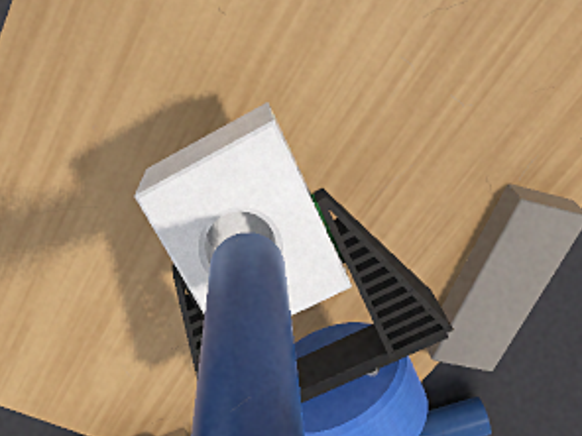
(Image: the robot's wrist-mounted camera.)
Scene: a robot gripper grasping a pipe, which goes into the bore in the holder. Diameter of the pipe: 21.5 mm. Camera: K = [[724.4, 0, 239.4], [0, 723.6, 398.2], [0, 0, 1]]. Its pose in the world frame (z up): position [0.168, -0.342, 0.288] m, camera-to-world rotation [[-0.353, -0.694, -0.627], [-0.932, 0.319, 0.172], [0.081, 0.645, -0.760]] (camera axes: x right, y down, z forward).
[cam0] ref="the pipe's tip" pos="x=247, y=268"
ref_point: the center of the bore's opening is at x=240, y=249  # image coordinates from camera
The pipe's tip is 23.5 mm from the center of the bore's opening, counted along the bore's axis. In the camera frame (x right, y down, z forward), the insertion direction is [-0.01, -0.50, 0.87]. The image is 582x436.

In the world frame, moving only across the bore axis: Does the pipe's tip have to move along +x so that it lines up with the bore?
No

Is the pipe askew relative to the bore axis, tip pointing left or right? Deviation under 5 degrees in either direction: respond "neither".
neither

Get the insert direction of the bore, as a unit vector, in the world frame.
[-0.19, 0.00, -0.98]

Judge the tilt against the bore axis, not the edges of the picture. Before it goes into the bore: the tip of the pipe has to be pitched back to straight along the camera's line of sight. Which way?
Away from the lens

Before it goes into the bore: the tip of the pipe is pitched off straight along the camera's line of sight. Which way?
Toward the lens

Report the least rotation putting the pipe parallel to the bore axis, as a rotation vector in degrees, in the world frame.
[2, 2, 0]

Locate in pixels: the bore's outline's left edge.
x=204, y=250

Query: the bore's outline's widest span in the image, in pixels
72 px

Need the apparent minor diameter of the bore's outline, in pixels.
69 px

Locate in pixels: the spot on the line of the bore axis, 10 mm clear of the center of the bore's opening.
x=240, y=259

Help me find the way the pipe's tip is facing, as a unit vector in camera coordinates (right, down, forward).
[0.01, -0.54, 0.84]

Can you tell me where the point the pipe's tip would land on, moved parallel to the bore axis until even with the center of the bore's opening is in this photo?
x=246, y=243

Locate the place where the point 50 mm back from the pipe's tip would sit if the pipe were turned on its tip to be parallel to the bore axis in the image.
x=252, y=344
